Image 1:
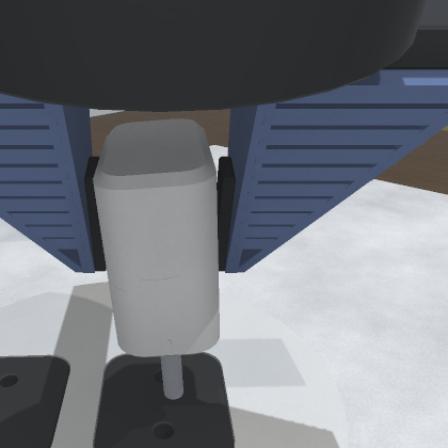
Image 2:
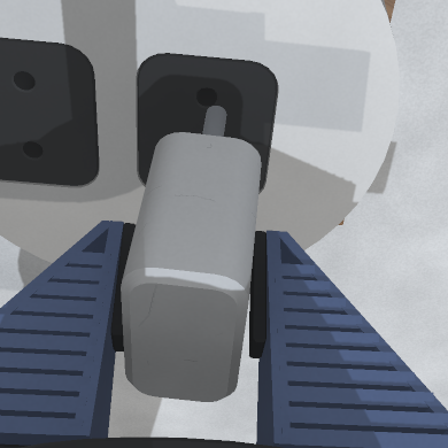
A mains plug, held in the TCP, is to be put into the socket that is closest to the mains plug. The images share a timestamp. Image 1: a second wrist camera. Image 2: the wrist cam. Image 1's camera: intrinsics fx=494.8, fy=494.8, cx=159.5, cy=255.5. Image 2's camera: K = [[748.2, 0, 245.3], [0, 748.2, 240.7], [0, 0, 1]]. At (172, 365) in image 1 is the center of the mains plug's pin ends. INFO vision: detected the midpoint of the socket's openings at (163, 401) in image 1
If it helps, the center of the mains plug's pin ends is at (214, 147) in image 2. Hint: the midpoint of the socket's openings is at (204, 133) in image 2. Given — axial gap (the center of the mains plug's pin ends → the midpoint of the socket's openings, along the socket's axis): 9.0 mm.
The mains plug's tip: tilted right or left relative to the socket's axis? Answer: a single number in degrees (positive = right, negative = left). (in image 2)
2
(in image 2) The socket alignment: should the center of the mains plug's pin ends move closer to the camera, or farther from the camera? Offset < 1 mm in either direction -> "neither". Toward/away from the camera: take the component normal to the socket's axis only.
farther
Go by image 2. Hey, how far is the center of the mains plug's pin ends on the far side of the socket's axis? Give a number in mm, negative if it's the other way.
-3
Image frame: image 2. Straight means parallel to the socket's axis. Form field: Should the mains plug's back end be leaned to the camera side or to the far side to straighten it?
The back end should be leaned 4° to the camera side.
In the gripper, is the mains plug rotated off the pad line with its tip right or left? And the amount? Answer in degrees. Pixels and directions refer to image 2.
right, 4°
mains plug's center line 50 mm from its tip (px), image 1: (156, 170)
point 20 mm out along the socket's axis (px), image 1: (160, 334)
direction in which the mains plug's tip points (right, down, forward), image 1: [0.08, 0.86, 0.50]
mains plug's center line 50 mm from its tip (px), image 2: (185, 322)
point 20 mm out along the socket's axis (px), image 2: (198, 185)
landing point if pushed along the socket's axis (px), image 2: (216, 124)
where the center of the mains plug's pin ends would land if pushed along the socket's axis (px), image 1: (173, 393)
